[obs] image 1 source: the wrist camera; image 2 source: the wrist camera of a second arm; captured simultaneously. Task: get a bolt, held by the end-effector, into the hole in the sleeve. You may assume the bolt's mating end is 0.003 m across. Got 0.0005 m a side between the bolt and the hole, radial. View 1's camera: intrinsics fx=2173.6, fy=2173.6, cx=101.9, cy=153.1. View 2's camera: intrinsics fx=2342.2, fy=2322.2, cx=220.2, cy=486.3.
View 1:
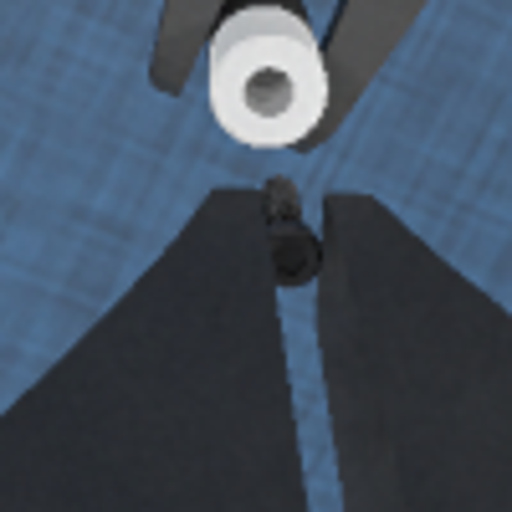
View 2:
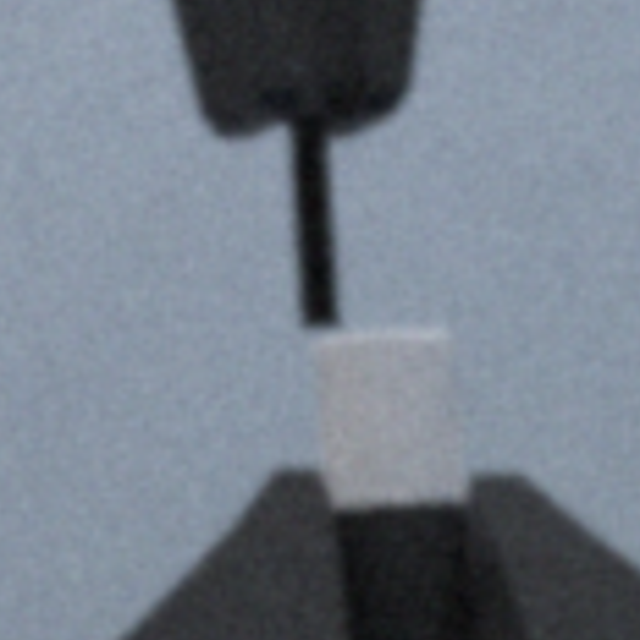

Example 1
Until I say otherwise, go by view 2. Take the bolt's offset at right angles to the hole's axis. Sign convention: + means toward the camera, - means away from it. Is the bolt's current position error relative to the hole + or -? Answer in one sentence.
The error is -.
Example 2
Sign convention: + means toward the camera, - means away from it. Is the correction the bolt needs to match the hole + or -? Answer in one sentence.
The correction is +.
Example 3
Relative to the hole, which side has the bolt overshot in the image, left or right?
Left
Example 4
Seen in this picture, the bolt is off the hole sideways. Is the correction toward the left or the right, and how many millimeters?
Toward the right, 4.2 mm
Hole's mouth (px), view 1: (268, 92)
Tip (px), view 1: (279, 192)
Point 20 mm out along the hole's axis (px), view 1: (280, 162)
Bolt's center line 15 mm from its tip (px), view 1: (288, 252)
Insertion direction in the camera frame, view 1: [0.03, -0.27, 0.96]
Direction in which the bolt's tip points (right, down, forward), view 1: [0.03, -0.27, 0.96]
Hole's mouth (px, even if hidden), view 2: (384, 338)
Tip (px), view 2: (320, 327)
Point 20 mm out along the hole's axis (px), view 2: (365, 38)
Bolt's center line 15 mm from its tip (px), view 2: (306, 111)
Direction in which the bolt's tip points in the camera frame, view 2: [0.06, 1.00, -0.05]
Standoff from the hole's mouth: 1.8 mm
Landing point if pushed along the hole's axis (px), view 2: (322, 353)
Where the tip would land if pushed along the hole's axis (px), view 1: (278, 185)
